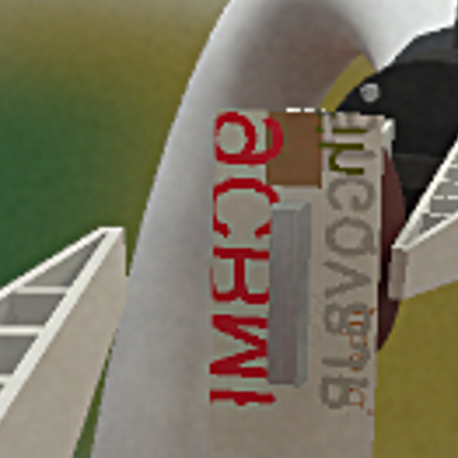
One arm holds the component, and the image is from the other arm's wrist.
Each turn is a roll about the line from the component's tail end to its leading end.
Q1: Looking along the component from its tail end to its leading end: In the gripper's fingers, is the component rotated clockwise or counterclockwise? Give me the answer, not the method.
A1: Clockwise
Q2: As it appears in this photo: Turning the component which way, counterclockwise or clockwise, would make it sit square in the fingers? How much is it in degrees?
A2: Clockwise, 4°
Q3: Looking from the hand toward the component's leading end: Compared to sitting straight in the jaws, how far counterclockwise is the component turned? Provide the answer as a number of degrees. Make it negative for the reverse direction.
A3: -4
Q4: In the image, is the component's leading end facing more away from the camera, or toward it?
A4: Toward
